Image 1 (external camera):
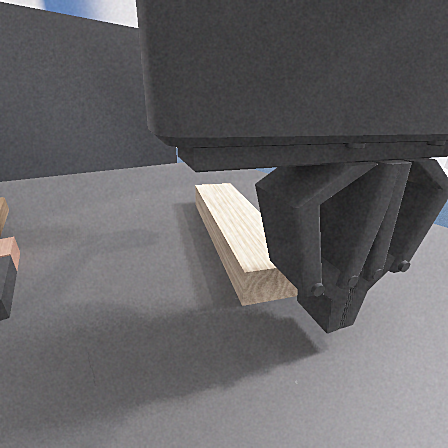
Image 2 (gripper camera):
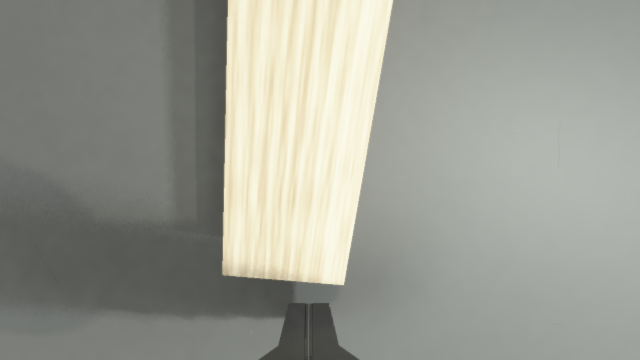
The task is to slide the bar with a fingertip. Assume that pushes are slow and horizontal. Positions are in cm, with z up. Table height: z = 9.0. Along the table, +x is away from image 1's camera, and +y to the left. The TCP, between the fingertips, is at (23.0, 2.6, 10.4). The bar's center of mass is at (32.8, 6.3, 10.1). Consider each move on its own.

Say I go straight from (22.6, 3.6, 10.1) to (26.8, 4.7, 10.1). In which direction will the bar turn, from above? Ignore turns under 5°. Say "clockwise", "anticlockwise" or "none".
none

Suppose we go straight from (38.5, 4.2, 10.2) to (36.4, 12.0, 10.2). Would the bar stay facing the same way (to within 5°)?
No.

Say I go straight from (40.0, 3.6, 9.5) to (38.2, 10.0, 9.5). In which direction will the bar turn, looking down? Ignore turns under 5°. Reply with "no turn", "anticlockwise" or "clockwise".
anticlockwise

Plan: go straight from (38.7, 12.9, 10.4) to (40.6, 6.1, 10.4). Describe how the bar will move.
It slides, and turns clockwise by about 30° (seen from above).

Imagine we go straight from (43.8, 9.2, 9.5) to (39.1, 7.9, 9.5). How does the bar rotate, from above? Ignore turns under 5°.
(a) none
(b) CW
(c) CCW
a

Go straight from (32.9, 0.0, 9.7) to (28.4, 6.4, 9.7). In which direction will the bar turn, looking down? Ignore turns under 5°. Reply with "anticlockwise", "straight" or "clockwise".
clockwise

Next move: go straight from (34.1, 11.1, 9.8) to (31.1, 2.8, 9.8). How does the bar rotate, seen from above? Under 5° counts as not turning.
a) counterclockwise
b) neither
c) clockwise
a

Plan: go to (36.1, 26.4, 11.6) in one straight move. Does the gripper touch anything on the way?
Yes.

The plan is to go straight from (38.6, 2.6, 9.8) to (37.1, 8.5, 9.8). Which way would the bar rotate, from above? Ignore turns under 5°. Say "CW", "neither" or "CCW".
CCW

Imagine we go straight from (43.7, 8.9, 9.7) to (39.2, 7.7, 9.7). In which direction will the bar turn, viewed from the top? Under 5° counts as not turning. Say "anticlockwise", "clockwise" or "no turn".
no turn

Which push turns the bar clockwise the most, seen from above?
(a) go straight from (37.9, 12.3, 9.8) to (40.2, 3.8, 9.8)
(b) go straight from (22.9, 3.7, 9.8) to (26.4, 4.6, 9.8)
(a)

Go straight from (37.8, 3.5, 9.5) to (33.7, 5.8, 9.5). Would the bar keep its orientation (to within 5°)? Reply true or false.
false

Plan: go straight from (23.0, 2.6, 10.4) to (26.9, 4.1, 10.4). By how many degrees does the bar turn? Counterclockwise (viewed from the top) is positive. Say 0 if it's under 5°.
0
